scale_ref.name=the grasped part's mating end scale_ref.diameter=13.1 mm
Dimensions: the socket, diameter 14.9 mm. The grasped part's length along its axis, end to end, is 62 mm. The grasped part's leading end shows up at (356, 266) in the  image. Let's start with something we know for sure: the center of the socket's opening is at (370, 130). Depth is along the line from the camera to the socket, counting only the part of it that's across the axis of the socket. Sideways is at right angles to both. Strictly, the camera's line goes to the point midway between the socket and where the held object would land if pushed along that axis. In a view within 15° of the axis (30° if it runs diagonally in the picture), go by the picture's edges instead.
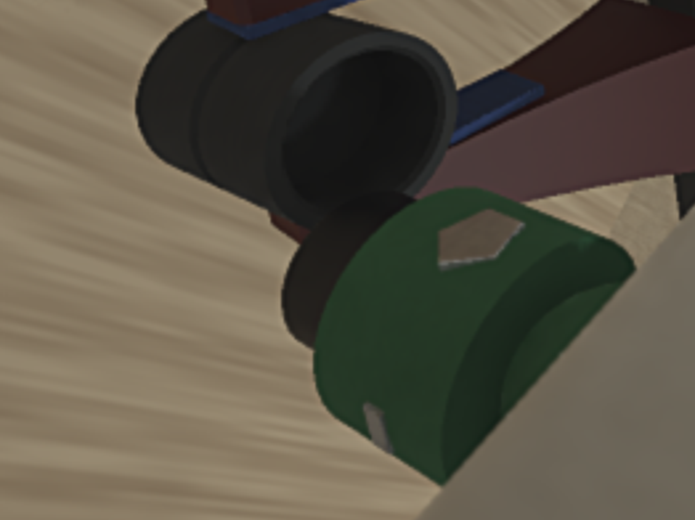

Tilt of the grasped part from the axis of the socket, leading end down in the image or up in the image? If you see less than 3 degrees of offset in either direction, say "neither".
neither

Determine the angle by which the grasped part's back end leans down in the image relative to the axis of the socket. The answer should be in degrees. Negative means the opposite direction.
1

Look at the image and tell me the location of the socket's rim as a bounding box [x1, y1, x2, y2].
[288, 51, 440, 212]

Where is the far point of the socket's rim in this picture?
(426, 158)

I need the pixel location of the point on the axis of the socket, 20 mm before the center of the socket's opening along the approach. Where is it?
(516, 182)

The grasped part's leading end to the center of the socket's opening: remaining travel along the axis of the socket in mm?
6.2 mm

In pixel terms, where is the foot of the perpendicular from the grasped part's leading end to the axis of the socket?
(412, 145)

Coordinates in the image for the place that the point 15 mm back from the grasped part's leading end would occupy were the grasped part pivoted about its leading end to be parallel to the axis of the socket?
(471, 320)

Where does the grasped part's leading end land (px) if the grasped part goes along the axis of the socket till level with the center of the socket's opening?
(314, 246)
